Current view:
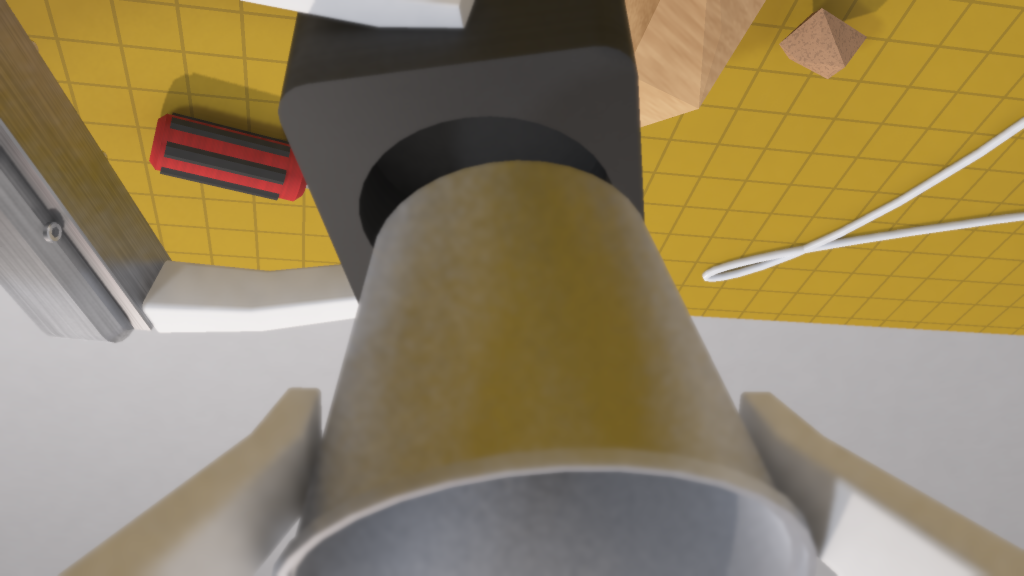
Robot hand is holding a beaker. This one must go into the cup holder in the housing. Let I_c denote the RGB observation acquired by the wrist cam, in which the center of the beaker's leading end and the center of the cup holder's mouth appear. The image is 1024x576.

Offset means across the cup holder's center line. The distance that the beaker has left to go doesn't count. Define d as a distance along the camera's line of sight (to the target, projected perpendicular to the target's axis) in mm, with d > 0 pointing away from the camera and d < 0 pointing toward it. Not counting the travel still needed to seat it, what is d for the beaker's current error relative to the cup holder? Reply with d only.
-16.5
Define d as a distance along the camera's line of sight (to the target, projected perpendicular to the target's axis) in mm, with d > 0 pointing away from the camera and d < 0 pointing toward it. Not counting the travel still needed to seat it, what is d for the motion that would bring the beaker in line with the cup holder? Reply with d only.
16.5
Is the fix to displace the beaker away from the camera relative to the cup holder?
Yes
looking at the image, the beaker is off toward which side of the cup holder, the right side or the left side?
the right side
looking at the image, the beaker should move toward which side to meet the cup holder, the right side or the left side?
the left side
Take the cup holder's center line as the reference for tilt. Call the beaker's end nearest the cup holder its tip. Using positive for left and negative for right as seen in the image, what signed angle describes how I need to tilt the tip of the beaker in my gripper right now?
-2°
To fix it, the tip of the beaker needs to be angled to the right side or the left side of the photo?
It needs to be angled to the right side.
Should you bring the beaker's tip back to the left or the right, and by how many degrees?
The right, 2°
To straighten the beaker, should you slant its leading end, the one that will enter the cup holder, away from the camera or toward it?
toward
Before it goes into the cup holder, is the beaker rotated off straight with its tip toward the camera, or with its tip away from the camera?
It's rotated with its tip away from the camera.
